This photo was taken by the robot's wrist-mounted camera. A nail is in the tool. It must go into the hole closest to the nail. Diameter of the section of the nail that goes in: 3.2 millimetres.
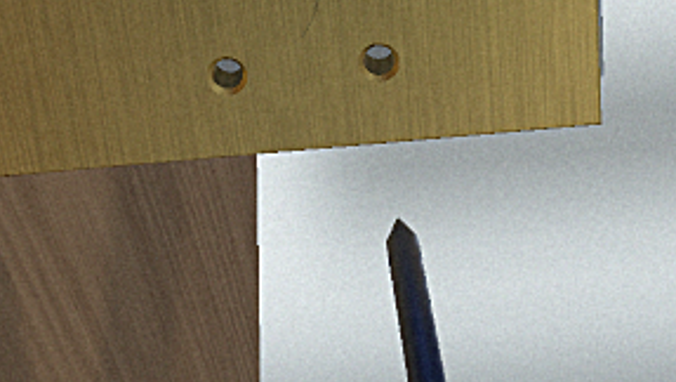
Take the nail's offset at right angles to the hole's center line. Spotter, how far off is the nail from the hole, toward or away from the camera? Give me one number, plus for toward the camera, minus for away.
+1 mm

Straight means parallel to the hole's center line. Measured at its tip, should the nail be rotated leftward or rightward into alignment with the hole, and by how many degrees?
Rightward, 4°

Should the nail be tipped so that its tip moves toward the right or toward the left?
Its tip should move toward the right.

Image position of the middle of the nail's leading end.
[398, 220]

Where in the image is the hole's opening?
[378, 62]

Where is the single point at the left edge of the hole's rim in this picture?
[363, 63]

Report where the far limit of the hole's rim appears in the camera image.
[379, 77]

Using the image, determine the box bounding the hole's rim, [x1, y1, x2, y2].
[363, 48, 394, 77]

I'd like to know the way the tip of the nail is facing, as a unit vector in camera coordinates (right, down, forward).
[-0.07, -0.52, 0.85]

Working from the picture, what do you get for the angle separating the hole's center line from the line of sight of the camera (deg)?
23°

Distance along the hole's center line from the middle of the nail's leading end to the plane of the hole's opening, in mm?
41 mm

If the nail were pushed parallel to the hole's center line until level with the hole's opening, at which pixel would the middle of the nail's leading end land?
[392, 56]
